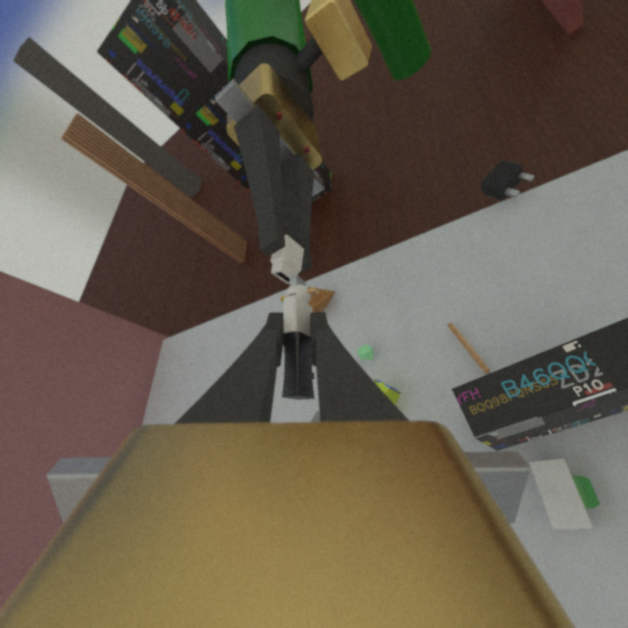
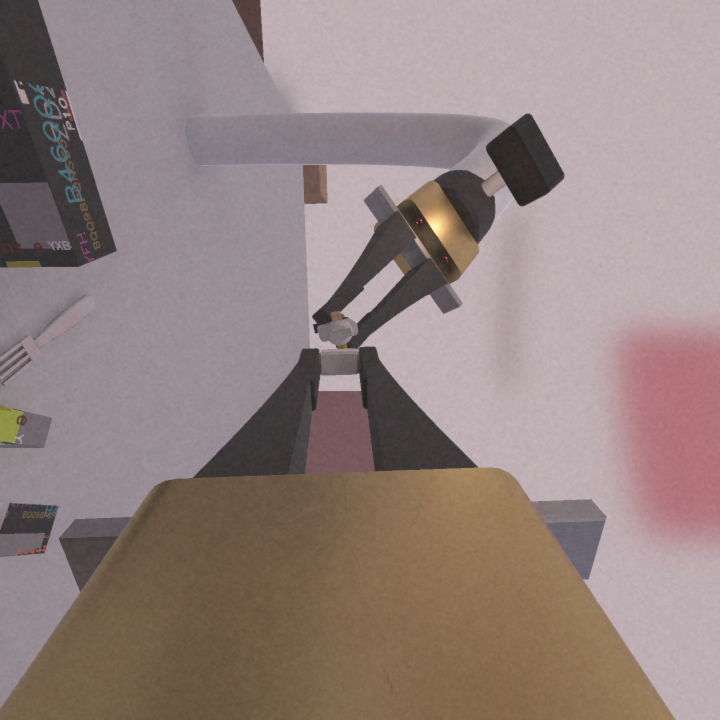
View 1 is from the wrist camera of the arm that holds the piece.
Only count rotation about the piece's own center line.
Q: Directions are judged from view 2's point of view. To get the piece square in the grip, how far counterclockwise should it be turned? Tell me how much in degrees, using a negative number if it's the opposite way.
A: 27
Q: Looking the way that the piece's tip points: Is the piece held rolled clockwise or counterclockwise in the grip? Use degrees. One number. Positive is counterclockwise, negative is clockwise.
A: 27
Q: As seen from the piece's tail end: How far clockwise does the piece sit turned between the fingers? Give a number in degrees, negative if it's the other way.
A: -27
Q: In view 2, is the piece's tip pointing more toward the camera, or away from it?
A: Toward
